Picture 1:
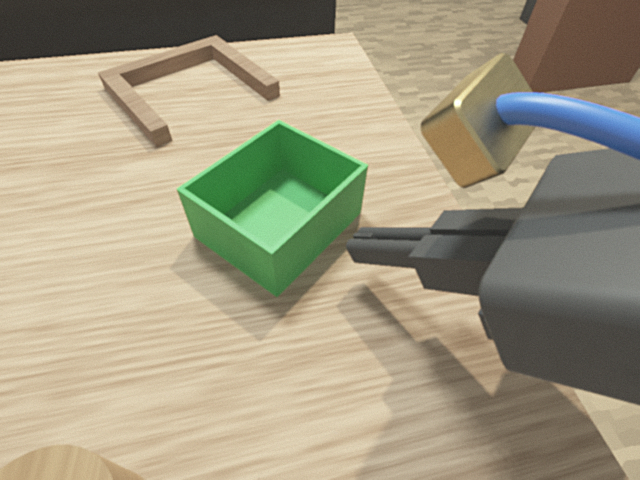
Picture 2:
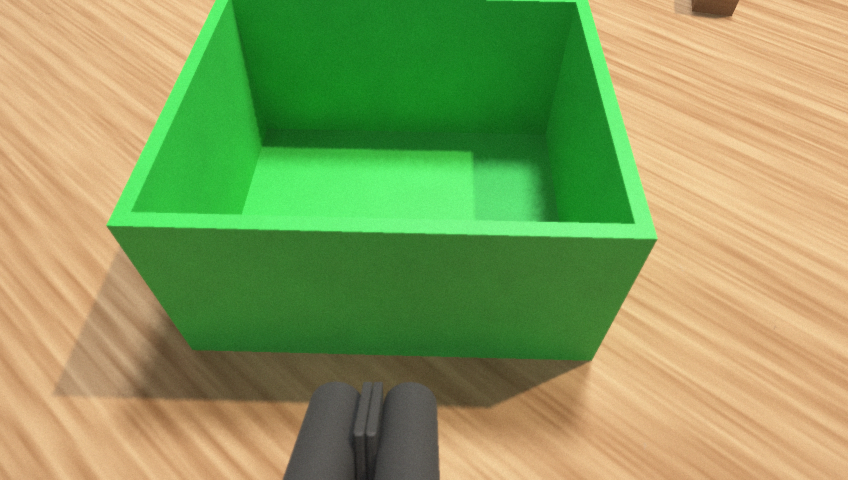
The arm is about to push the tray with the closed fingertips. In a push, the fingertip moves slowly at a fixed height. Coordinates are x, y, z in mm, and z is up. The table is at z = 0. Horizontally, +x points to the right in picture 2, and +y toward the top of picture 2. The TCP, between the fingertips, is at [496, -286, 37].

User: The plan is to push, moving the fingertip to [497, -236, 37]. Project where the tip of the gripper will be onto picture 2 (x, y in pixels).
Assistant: [389, 238]

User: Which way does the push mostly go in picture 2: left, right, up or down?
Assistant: up

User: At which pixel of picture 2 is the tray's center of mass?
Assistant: [398, 180]

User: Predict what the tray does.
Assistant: It slides along with almost no turn.

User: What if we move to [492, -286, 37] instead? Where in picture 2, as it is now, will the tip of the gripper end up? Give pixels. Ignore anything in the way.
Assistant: [358, 425]

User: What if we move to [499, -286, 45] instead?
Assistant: [387, 410]

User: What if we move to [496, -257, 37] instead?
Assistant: [380, 307]
